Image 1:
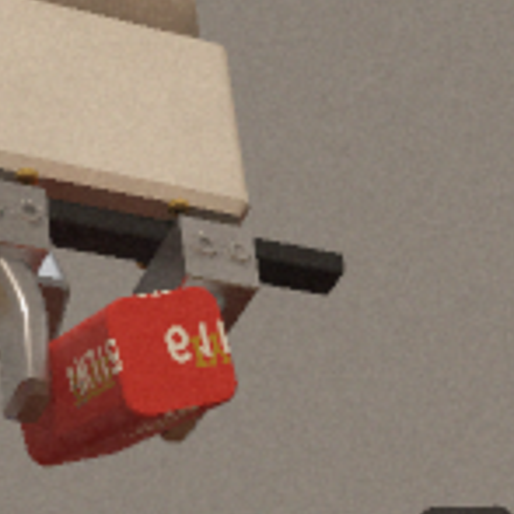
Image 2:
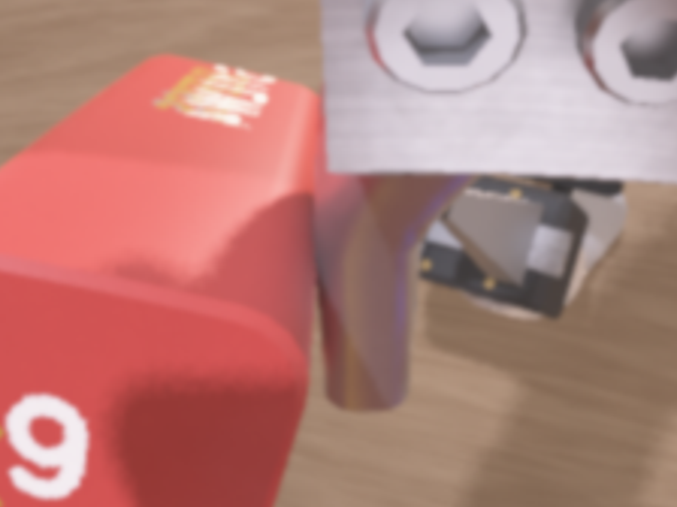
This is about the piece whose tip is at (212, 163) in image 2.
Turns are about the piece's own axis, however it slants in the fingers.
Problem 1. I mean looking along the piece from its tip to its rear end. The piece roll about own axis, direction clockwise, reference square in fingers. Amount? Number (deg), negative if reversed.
-18

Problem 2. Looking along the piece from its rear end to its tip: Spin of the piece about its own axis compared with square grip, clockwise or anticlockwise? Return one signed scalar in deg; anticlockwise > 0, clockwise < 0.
-18
